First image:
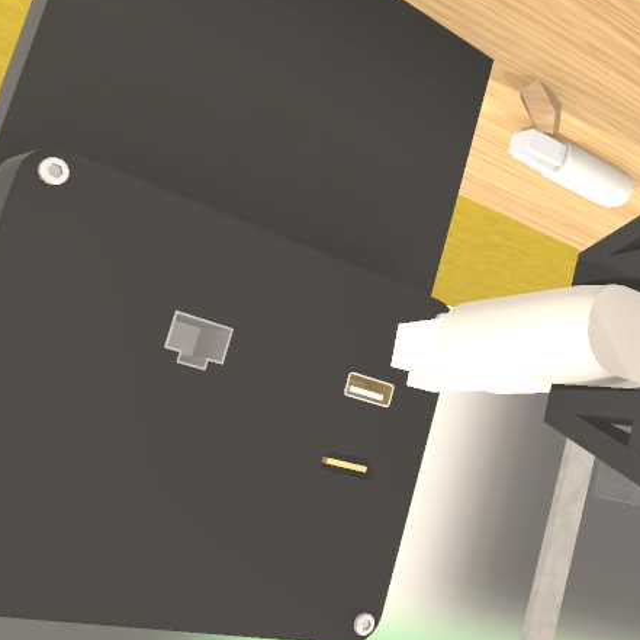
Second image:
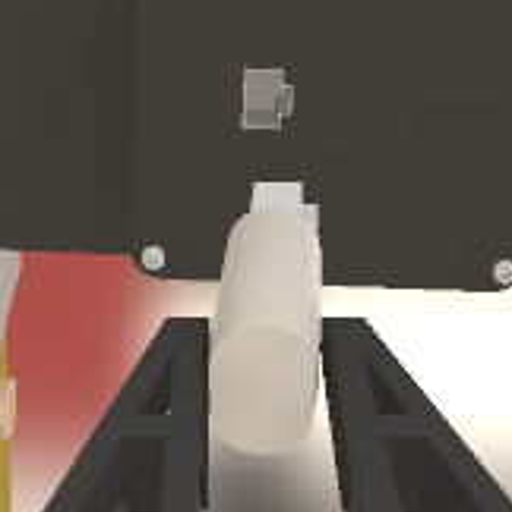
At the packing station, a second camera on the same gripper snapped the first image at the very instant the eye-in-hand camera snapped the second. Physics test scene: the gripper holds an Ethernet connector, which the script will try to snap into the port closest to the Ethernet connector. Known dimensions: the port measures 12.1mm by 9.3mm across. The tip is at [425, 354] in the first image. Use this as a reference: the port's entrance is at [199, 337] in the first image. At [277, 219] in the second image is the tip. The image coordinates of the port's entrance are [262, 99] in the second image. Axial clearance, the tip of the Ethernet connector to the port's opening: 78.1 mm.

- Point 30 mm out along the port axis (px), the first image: [268, 343]
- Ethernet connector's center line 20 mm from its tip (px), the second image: [272, 282]
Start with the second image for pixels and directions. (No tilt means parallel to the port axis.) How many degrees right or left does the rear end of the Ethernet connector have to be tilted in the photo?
5° right.
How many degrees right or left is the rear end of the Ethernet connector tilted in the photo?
5° left.
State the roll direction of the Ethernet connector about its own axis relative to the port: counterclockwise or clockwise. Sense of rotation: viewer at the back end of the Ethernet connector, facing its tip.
Counterclockwise
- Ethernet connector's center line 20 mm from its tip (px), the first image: [505, 347]
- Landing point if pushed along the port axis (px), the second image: [259, 94]
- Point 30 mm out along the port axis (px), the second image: [268, 136]
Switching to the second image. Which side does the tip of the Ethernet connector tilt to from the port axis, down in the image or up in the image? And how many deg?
4° up
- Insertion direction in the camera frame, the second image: [0.00, -0.22, 0.97]
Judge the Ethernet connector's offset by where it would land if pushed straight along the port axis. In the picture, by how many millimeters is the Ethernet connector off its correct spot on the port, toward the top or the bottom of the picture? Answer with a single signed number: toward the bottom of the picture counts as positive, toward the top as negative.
-1 mm
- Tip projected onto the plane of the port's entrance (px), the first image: [205, 336]
